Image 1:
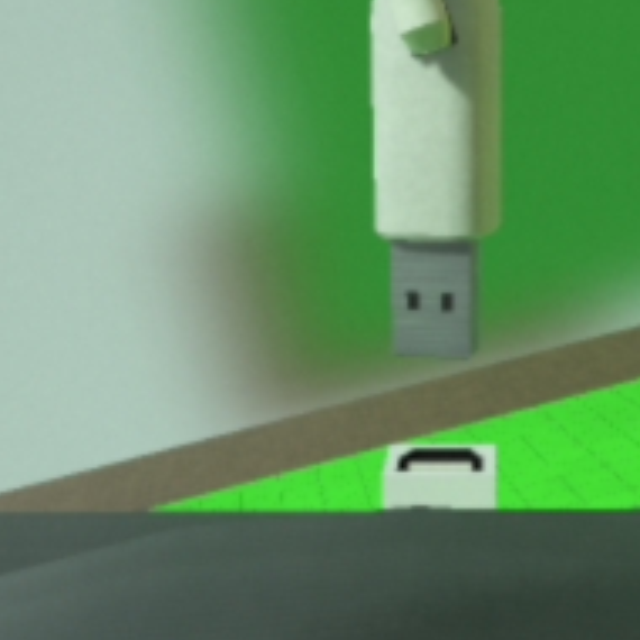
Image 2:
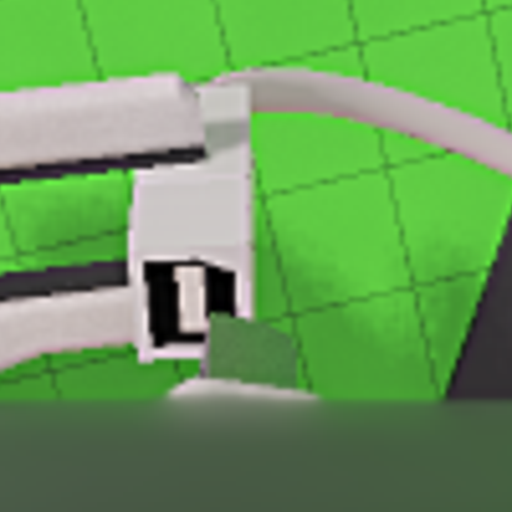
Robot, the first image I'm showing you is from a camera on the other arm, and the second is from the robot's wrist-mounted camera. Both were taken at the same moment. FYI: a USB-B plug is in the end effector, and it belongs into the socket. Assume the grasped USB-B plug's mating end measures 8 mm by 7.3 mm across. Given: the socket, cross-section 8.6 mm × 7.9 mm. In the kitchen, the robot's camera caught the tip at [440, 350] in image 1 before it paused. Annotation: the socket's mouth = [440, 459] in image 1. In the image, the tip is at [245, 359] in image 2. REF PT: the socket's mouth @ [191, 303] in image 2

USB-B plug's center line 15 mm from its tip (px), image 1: [439, 202]
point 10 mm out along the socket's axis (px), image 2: [188, 361]
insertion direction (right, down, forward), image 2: [0.00, -0.51, 0.86]
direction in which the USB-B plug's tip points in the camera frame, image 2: [0.00, -0.51, 0.86]
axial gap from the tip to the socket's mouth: 10.2 mm
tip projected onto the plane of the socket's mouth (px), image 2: [246, 299]
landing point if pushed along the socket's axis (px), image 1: [441, 446]
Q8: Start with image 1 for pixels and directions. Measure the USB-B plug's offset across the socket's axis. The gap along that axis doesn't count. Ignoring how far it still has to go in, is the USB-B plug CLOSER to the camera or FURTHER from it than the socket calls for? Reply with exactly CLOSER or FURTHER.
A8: FURTHER
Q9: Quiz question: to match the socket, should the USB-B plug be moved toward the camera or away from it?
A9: Toward it
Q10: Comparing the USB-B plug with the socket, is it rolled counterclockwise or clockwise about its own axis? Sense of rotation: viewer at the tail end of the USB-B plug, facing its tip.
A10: clockwise
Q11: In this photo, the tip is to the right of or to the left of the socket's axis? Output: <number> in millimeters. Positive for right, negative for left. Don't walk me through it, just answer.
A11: 0.1
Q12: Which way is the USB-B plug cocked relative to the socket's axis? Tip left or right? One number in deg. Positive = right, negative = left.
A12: 0
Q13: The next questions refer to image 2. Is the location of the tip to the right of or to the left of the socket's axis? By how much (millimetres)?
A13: 4.7 mm right
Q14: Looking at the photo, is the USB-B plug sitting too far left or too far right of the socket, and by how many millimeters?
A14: Too far right, 4.7 mm
